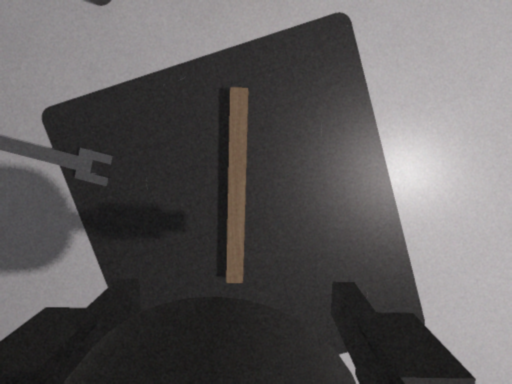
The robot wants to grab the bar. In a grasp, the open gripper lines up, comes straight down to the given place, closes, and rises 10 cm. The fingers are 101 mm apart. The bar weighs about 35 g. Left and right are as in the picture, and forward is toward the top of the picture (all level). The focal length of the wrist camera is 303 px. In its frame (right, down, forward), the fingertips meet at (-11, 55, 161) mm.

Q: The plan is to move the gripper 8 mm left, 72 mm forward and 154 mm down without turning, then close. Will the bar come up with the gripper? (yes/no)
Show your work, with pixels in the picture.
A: Open fingertips: (187, 153) and (288, 154)
Their height above the table: 11 mm
Way in: clear.
The fingers overlap it by 7 mm from their tips.
Width at the pads: 16 mm
Once gripped, the pads press on it head-on.
Weight: about 35 g
Center of mass: (237, 188), 35 mm horizontally from the middle of where it's gripped
The pads can hold that.
Answer: yes
